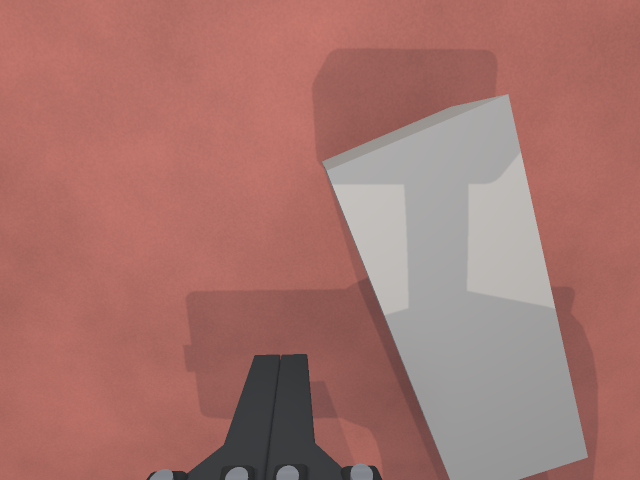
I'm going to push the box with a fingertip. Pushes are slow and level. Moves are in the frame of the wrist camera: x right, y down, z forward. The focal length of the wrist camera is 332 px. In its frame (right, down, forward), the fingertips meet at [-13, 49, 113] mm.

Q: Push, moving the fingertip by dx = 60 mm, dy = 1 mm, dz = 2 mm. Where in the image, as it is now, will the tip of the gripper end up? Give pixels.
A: [454, 383]

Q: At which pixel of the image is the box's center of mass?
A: [454, 309]

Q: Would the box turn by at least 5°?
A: Yes.

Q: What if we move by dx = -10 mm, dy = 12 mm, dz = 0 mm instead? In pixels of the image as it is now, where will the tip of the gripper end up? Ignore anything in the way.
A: [252, 417]
